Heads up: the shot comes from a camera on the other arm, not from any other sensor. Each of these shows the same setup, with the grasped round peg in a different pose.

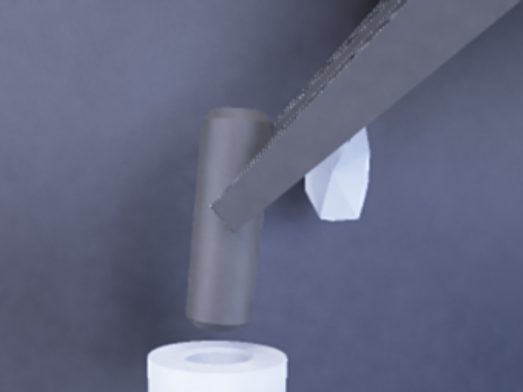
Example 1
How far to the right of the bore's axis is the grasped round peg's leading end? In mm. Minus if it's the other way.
0
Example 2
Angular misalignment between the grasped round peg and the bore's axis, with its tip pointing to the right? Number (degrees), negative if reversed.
-5
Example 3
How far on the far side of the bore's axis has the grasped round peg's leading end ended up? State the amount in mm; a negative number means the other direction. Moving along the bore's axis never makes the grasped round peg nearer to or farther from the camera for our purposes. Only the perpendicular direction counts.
0
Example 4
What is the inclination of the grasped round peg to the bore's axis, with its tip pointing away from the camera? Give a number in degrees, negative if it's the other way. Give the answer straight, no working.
3
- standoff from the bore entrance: 6 mm

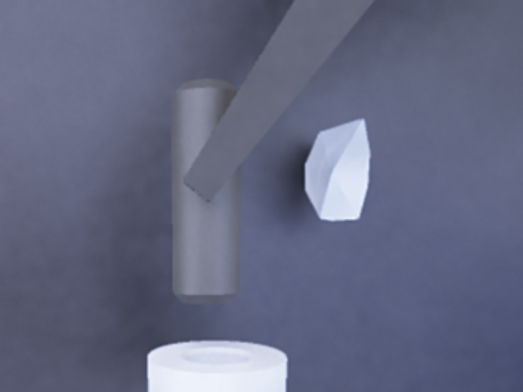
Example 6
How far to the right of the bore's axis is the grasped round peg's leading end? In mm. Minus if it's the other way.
-2
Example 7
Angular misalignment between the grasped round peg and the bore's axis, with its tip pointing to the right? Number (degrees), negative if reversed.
0
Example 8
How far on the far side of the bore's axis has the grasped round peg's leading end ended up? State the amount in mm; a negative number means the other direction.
0
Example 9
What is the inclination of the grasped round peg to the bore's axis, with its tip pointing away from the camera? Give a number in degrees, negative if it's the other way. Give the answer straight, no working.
-3
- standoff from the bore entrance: 12 mm

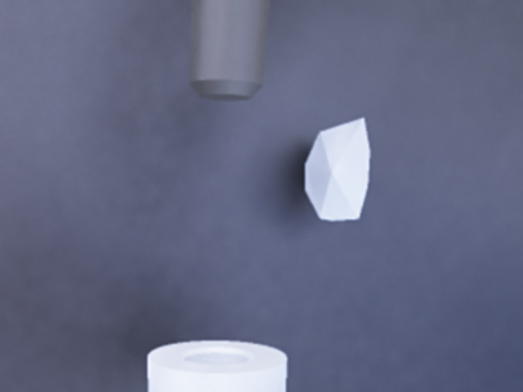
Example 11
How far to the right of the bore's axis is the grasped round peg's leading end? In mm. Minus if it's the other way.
1
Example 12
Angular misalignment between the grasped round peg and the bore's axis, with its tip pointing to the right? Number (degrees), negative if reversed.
-3
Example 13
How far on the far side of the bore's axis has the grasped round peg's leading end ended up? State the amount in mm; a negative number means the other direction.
-3
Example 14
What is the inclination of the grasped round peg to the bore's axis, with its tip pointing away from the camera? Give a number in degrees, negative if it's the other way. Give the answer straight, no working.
4
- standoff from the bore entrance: 50 mm

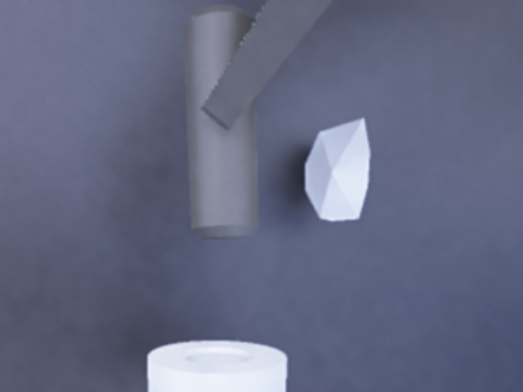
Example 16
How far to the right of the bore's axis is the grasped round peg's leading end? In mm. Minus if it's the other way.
1
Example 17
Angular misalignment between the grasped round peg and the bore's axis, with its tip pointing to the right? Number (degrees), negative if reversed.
3
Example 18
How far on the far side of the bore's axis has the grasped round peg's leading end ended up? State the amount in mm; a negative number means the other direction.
1
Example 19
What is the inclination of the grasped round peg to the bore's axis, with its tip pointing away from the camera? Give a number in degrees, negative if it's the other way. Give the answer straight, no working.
-5
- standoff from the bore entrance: 25 mm
